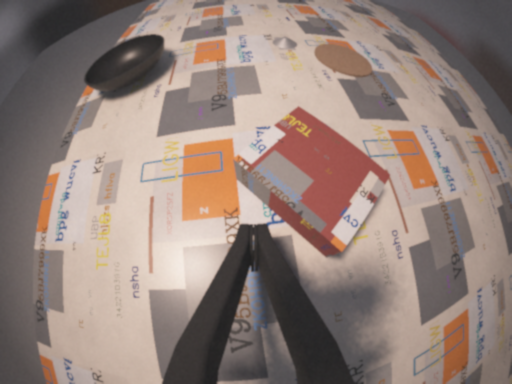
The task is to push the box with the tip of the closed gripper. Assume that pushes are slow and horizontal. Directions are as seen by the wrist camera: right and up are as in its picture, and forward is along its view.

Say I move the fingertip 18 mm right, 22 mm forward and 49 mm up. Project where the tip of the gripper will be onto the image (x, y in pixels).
(278, 163)

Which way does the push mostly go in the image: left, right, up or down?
up

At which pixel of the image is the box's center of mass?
(314, 176)

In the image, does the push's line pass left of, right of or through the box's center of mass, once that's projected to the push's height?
Left of it

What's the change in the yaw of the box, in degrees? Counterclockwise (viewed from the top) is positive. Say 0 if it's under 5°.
-26

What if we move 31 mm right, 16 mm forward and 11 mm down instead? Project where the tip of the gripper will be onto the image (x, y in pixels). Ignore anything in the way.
(296, 246)

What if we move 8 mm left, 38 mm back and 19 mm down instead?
(236, 290)
